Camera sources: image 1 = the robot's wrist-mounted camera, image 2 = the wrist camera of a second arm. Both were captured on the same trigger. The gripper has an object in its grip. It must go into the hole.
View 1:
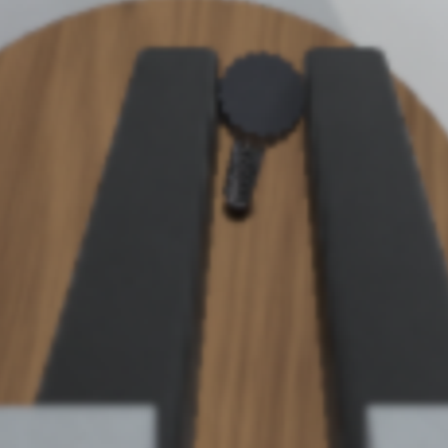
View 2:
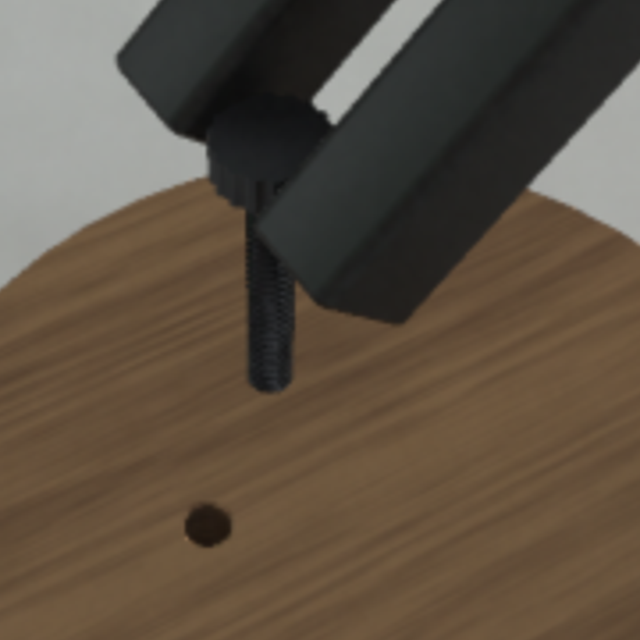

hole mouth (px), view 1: [237, 205]
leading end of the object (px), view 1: [238, 191]
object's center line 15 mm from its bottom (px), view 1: [250, 139]
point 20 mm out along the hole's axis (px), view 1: [236, 132]
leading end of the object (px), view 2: [269, 377]
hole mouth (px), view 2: [207, 524]
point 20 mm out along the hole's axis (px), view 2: [203, 409]
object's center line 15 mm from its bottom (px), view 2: [271, 252]
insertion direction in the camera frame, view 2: [-0.02, 0.56, 0.83]
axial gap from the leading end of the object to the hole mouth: 18.5 mm
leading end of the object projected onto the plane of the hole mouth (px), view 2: [267, 484]
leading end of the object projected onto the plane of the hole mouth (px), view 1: [239, 256]

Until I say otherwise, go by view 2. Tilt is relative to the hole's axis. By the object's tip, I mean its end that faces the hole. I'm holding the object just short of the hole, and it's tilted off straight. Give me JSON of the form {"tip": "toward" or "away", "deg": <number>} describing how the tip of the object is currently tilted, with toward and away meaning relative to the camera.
{"tip": "toward", "deg": 7.5}

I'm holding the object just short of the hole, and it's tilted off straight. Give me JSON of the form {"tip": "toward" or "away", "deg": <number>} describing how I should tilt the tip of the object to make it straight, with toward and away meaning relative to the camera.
{"tip": "away", "deg": 7.5}

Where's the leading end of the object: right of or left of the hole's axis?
right

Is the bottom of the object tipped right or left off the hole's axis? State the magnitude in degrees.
0.1° right

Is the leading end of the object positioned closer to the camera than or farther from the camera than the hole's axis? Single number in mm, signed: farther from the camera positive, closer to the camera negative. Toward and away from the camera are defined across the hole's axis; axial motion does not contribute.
+4.0
